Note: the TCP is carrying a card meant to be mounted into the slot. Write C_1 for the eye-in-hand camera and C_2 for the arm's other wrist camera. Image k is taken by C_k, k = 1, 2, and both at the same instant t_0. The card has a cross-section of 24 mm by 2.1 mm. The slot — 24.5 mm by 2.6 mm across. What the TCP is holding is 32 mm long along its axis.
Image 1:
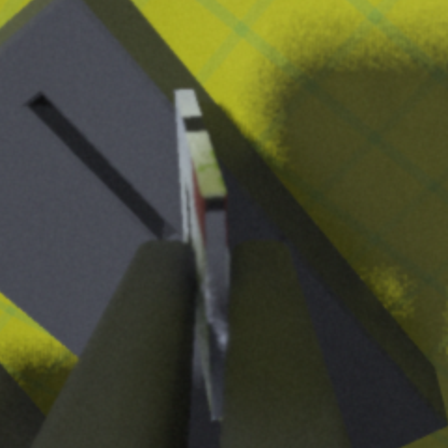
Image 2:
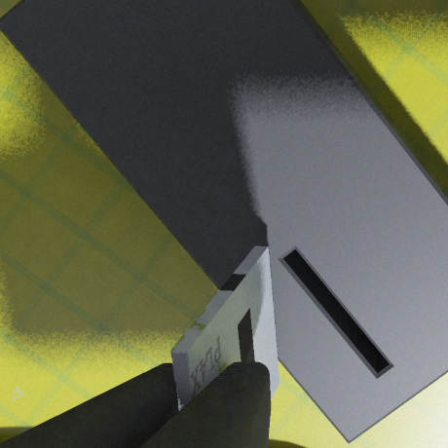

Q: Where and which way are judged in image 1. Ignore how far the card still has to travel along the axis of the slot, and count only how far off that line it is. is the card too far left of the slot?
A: no
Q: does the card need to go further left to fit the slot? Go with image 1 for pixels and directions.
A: yes
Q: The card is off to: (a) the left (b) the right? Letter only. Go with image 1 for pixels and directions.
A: b
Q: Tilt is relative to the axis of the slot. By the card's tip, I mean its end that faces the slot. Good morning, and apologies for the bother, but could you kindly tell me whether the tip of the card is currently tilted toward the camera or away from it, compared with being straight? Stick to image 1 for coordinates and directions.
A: Away
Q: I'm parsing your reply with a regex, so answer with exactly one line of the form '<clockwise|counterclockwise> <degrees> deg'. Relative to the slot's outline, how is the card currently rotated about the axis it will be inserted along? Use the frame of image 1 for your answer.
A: clockwise 36.8 deg
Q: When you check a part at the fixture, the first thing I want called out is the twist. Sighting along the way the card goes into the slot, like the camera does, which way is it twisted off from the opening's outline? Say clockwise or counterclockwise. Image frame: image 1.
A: clockwise
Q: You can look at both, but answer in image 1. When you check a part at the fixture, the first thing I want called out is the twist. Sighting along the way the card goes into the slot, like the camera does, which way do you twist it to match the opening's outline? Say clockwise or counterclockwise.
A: counterclockwise
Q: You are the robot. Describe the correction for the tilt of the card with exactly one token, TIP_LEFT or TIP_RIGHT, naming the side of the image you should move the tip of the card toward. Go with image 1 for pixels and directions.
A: TIP_RIGHT
